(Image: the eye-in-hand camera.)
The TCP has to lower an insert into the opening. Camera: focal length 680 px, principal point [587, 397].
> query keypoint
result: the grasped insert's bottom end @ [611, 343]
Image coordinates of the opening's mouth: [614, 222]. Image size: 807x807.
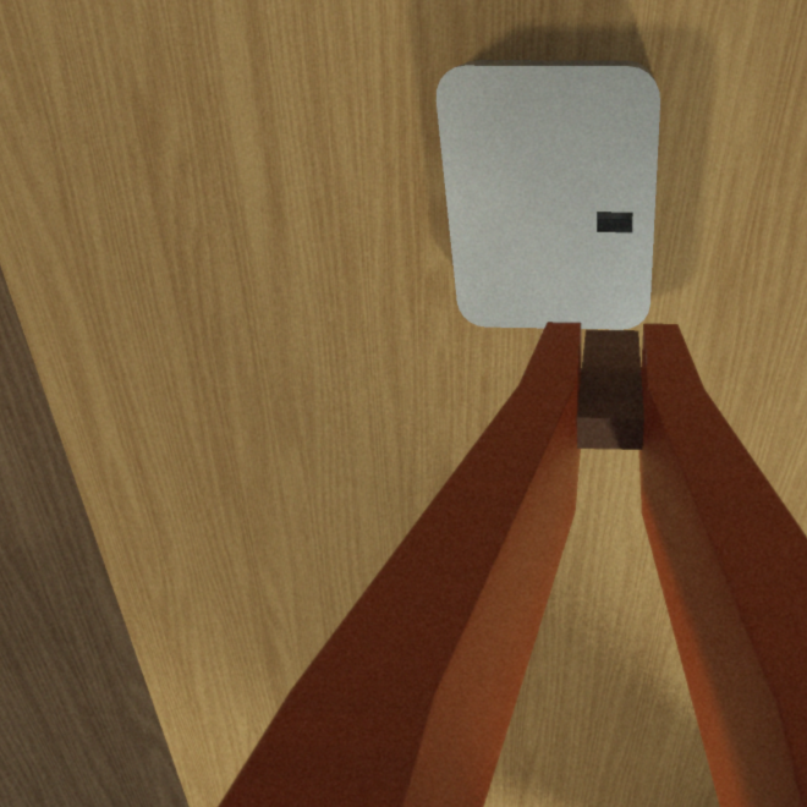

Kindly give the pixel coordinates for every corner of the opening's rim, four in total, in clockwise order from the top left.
[596, 211], [633, 212], [632, 232], [596, 232]
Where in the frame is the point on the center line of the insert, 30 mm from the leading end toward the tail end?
[610, 431]
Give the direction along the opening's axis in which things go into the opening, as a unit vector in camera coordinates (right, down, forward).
[0.04, -0.51, 0.86]
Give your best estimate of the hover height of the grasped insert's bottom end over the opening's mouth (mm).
79.7 mm
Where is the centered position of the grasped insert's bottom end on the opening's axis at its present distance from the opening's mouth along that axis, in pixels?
[612, 343]
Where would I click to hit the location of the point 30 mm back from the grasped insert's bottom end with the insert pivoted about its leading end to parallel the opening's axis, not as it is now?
[610, 431]
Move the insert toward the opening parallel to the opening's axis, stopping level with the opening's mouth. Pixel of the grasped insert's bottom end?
[614, 222]
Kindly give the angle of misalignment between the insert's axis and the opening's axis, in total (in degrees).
0°
